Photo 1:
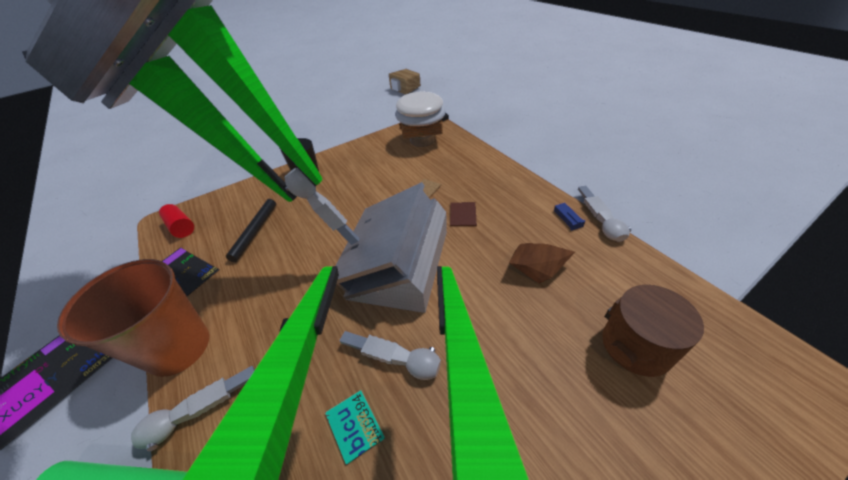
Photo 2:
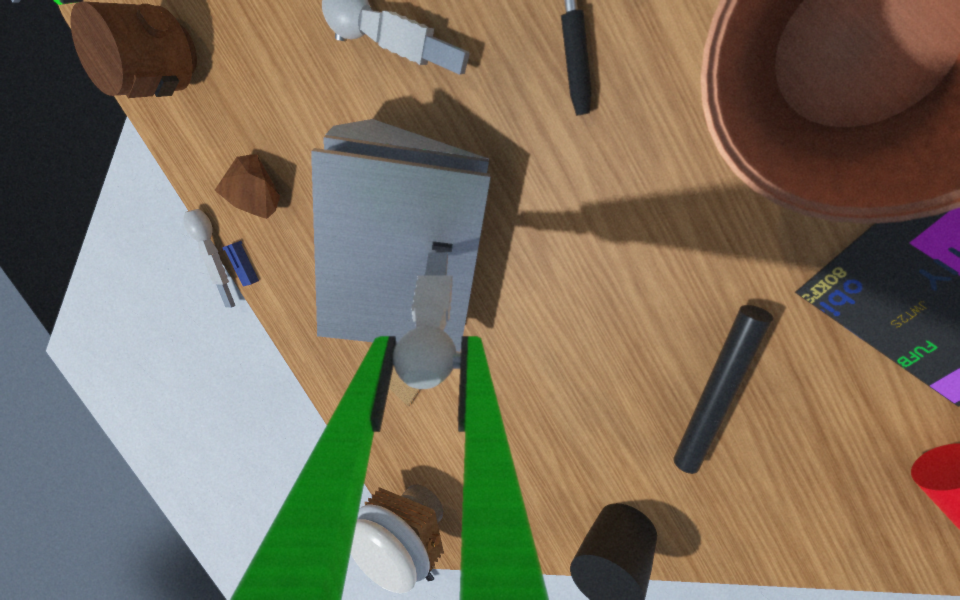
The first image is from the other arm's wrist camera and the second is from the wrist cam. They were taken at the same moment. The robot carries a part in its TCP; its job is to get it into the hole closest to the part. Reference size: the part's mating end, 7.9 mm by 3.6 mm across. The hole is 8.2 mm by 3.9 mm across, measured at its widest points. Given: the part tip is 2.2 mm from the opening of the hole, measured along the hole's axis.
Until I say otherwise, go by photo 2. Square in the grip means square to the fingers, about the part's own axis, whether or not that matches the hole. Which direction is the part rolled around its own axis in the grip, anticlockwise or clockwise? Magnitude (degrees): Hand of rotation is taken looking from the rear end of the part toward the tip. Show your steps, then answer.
Across its tip, its midline runs from (428, 256) to (448, 256)
Square in the fingers, that would run from (428, 256) to (448, 256)
So it's rolled about 0°
Answer: 0 deg
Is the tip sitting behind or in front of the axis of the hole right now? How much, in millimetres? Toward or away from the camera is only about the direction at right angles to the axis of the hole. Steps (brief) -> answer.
Photo 2: tip at (438, 256), hole at (442, 246)
Photo 1: tip at (355, 241), hole at (354, 247)
Let g be the gap along the axis, d the offset away from photo 2's camera, and s the offset to the right in photo 2
s ≈ -1.2 mm
In photo 2 it looks 3.9 mm out along the axis: 0.46 g + 0.89 d + 0.01 s = 3.9
In photo 1 it looks 2.5 mm out along the axis: 0.92 g + 0.25 d + 0.29 s = 2.5
Solving: g = 2.2 mm, d = 3.3 mm
Answer: Behind, 3.3 mm
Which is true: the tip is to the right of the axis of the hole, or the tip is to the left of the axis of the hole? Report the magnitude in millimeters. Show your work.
Tip at (438, 256), hole at (442, 246)
Gap along the axis ≈ 2.2 mm
Pushed straight in, it lands at (438, 253)
Its miss has a component of 2.9 px to the left
Scale that way ≈ 2.47 px/mm
Offset = 2.9 / 2.47 = 1.2 mm
Answer: Left, 1.2 mm
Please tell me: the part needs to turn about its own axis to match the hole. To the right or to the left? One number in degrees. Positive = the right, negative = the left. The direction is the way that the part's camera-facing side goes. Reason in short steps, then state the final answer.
Across its tip, its midline runs from (428, 256) to (448, 256)
Matched to the hole, that would run from (428, 254) to (448, 257)
So it's rolled about 9° to the left
Answer: 9
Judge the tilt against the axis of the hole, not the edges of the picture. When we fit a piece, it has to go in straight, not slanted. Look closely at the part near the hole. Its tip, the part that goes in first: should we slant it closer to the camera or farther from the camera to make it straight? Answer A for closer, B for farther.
B
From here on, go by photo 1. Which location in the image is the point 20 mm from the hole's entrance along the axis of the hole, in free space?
(336, 230)
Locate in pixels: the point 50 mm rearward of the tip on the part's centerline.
(309, 193)
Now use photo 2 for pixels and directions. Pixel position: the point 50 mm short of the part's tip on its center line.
(427, 336)
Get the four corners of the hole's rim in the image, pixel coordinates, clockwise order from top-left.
(432, 241), (452, 243), (451, 252), (431, 249)
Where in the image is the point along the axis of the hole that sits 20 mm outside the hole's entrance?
(439, 271)
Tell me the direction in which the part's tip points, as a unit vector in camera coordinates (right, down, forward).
[0.00, -0.59, 0.81]
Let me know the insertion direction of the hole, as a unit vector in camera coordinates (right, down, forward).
[-0.02, -0.55, 0.84]
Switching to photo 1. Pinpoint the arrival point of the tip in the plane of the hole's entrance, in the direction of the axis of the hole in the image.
(357, 243)
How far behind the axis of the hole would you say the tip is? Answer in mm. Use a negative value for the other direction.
1.3
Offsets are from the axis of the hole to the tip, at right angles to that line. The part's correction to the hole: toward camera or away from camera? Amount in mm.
Toward camera, 1.3 mm.
